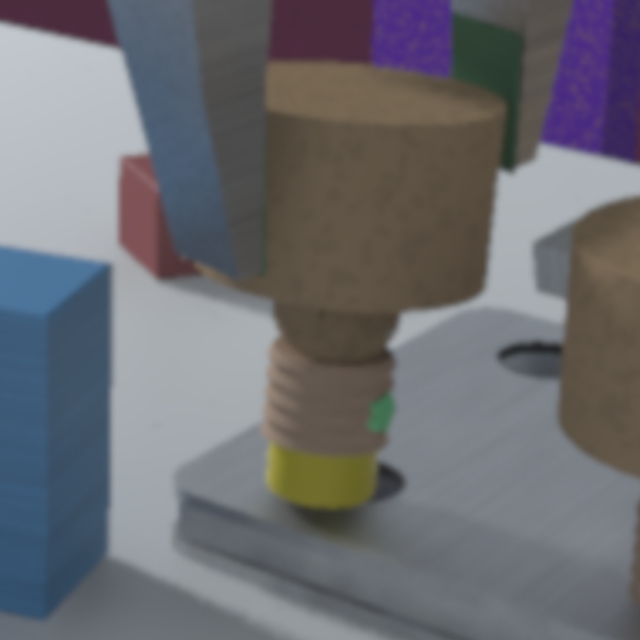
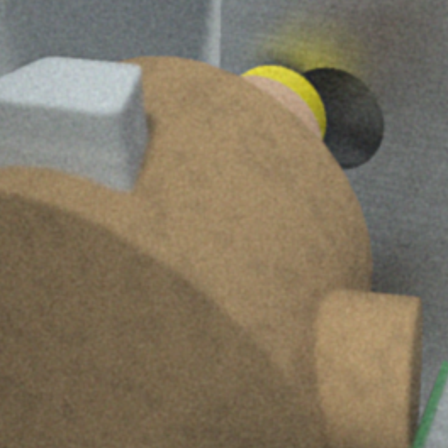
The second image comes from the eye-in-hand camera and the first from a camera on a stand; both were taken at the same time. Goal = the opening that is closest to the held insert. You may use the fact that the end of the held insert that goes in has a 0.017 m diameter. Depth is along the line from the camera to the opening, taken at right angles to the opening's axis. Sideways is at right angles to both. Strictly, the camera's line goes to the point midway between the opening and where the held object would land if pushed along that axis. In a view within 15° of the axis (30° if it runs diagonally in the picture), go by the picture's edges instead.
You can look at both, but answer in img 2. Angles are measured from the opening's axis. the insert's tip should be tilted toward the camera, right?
yes
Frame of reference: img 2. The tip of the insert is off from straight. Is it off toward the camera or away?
away
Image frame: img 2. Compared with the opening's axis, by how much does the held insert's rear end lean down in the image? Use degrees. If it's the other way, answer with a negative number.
4
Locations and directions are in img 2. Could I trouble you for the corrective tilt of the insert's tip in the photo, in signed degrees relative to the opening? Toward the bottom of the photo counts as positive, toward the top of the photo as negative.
+4°
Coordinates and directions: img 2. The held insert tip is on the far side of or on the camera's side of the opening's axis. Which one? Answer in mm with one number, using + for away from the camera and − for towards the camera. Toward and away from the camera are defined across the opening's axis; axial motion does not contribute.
5.4
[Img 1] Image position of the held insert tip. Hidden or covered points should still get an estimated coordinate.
(319, 489)
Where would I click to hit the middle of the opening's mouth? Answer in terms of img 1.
(350, 479)
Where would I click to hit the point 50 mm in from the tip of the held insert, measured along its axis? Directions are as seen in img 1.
(348, 178)
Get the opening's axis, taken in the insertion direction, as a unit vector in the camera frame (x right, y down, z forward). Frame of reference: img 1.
[-0.01, 0.94, 0.35]
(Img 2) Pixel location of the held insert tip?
(276, 114)
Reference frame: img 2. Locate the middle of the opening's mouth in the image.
(331, 120)
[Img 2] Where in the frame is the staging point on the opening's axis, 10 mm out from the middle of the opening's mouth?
(309, 148)
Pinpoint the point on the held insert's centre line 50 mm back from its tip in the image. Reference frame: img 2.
(143, 321)
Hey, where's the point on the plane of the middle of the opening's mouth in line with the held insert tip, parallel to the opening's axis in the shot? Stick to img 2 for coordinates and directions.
(281, 110)
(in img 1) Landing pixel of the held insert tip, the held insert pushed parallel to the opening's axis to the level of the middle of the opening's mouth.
(319, 498)
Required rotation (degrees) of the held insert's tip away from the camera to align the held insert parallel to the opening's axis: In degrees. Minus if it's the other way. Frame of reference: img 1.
6
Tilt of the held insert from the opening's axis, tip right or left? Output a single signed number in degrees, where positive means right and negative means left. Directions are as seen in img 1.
-2
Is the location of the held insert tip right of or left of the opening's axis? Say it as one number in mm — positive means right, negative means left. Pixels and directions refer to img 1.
-4.7
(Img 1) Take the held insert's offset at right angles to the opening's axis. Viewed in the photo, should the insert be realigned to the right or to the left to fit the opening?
Right
